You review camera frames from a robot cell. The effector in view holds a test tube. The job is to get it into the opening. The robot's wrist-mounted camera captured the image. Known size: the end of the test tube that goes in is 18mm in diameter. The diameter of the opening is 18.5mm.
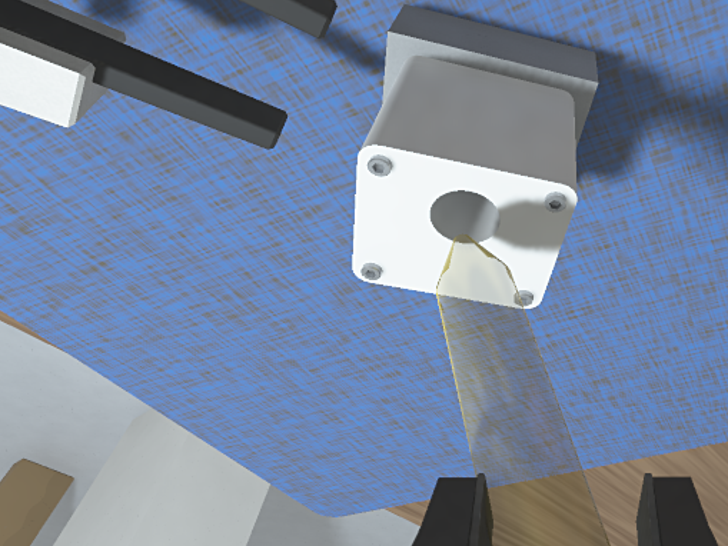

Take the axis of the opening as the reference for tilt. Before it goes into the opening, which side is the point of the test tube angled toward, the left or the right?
It's angled toward the left.
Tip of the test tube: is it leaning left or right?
Left.
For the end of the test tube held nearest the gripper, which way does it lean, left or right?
right
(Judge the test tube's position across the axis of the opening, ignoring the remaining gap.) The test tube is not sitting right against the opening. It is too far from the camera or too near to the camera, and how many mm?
Too far from the camera, by 1.4 mm.
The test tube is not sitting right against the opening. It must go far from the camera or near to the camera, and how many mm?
Near to the camera, by 1.4 mm.
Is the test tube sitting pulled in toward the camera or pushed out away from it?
Pushed out away from the camera, 1.4 mm.
